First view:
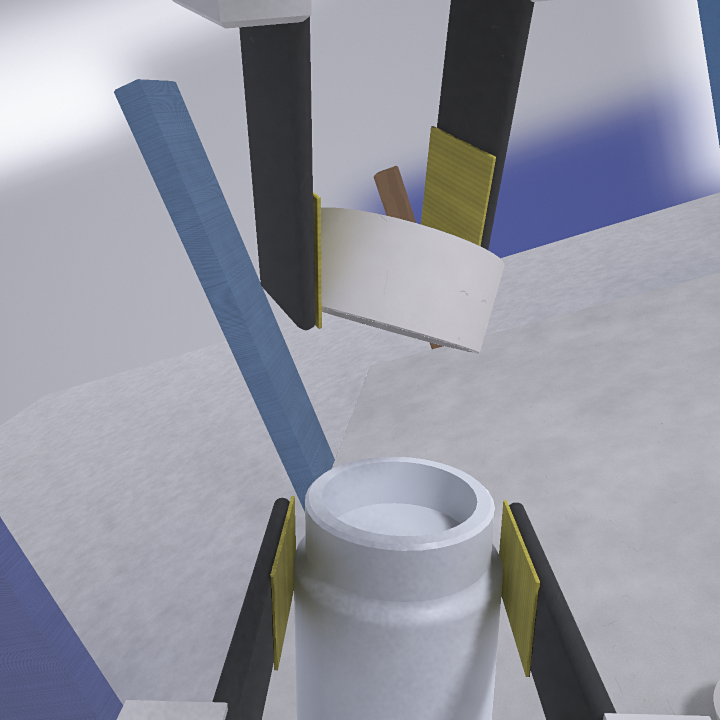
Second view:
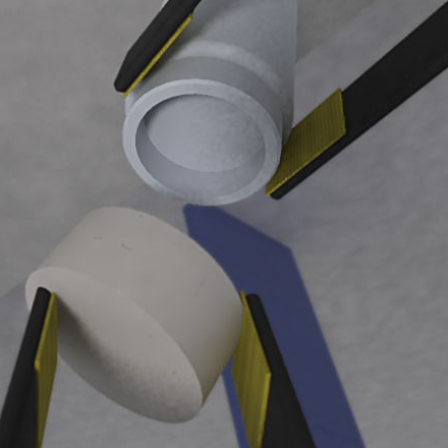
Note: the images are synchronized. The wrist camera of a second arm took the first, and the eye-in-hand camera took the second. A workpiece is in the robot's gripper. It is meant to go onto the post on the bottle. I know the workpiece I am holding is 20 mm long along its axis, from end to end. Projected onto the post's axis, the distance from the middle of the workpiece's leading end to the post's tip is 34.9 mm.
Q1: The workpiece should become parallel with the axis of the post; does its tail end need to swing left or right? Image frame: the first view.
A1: left
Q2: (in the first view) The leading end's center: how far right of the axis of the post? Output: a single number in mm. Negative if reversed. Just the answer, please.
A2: -4.7
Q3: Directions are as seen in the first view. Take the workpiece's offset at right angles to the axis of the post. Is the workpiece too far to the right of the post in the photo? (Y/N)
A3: N
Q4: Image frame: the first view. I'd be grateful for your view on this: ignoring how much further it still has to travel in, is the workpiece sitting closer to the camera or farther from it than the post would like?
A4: farther
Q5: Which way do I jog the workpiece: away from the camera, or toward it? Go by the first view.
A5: toward
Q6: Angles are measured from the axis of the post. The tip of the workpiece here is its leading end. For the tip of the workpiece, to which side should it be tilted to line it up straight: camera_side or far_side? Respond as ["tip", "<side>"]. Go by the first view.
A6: ["tip", "far_side"]
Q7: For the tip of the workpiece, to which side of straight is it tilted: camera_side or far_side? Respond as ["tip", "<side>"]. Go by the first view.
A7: ["tip", "camera_side"]
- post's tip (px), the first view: (399, 494)
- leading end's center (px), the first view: (382, 327)
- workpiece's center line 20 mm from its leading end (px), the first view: (405, 243)
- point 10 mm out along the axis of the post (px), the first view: (400, 452)
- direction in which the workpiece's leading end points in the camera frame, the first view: [-0.27, 0.96, 0.03]
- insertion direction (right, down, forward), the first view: [-0.01, 0.97, 0.25]
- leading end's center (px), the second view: (155, 282)
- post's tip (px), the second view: (198, 148)
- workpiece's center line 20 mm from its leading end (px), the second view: (108, 346)
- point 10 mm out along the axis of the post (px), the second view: (193, 172)
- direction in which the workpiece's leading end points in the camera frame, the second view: [0.57, -0.55, 0.61]
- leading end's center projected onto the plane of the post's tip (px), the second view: (178, 187)
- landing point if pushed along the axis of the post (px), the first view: (379, 465)
